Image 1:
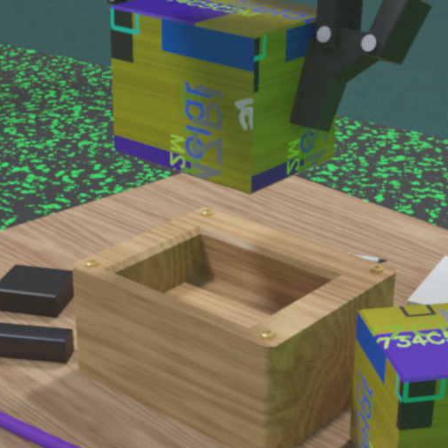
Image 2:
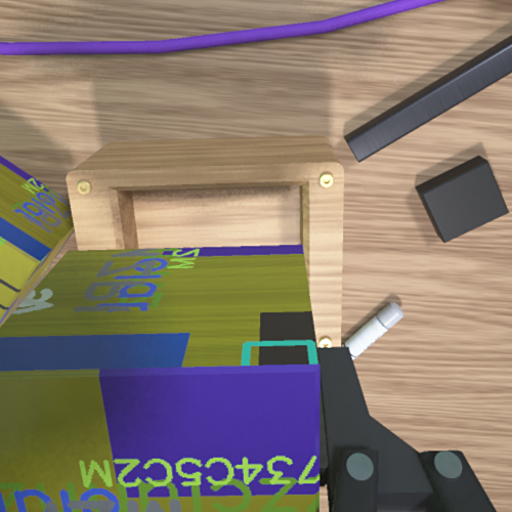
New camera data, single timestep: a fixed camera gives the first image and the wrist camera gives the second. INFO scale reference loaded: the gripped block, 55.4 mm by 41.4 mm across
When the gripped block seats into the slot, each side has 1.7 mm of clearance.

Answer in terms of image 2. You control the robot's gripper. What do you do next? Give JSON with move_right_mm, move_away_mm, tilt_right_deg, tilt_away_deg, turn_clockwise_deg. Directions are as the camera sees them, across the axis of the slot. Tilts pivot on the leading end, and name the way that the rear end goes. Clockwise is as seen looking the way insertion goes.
{"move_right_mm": 1.4, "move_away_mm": 0.6, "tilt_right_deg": 0, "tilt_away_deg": 0, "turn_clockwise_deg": 0}
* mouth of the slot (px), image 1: (222, 271)
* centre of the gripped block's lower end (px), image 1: (223, 156)
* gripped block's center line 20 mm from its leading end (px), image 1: (224, 94)
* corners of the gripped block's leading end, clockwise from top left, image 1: (118, 152), (201, 123), (330, 159), (250, 194)
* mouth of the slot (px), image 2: (213, 255)
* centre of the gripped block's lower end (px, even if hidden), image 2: (192, 321)
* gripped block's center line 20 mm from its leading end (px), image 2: (179, 373)
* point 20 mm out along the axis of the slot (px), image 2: (206, 284)
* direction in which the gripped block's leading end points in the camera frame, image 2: [0.01, -0.33, 0.94]
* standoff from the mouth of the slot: 41.1 mm
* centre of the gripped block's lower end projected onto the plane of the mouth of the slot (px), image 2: (209, 252)
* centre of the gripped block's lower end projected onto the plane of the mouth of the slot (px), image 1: (223, 273)

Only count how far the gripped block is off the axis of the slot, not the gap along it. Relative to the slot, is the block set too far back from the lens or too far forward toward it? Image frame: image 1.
Too far forward toward the lens, 1.5 mm.

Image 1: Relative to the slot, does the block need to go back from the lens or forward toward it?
Back from the lens, 1.5 mm.
